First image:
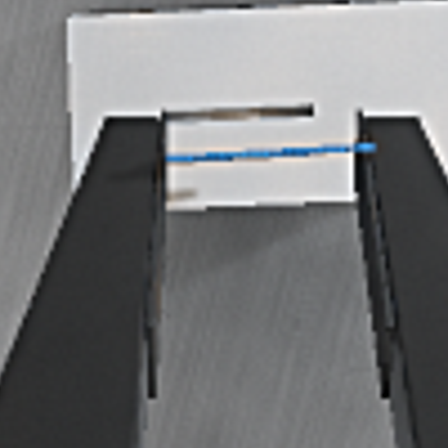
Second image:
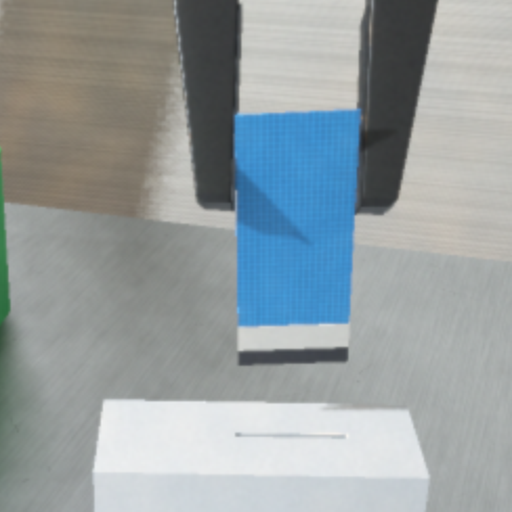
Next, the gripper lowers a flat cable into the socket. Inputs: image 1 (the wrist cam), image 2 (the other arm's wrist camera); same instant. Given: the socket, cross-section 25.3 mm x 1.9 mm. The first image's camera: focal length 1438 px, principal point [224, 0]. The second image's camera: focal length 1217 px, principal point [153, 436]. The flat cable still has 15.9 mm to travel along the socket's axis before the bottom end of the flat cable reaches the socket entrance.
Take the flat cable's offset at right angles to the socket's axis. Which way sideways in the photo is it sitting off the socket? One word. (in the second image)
left
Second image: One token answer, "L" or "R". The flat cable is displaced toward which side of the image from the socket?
L
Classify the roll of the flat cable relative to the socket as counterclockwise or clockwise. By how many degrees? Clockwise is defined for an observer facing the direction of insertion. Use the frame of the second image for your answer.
1° counterclockwise
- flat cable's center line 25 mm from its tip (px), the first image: [252, 154]
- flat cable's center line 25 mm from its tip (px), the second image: [294, 264]
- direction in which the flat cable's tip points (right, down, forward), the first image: [-0.05, 0.11, 0.99]
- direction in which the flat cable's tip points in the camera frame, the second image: [0.05, 0.81, 0.59]
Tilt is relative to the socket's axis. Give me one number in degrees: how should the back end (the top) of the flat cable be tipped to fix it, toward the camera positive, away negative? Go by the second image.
-7°
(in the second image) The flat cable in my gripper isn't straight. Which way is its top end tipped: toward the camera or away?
Toward the camera.
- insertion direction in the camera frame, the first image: [0.00, 0.00, 1.00]
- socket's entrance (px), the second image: [291, 434]
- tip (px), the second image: [292, 362]
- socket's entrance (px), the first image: [238, 114]
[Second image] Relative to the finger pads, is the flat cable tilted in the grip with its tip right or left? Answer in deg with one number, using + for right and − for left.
3
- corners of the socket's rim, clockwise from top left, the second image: [235, 431], [346, 433], [347, 437], [236, 435]
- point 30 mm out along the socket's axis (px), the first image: [240, 130]
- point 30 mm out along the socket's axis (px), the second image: [299, 315]
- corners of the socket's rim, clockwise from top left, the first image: [164, 112], [312, 105], [313, 117], [164, 123]
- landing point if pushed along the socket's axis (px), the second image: [288, 423]
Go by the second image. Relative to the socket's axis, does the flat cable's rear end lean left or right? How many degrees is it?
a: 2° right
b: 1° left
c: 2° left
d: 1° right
c
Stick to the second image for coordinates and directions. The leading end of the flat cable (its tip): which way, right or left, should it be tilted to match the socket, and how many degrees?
Left, 2°
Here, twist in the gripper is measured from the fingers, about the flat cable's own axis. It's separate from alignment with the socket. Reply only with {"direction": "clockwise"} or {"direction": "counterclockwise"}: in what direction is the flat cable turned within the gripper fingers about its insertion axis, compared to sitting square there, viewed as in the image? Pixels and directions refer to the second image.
{"direction": "counterclockwise"}
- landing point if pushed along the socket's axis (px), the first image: [241, 145]
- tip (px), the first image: [242, 155]
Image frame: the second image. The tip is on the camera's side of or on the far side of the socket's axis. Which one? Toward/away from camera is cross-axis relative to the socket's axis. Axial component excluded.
far side
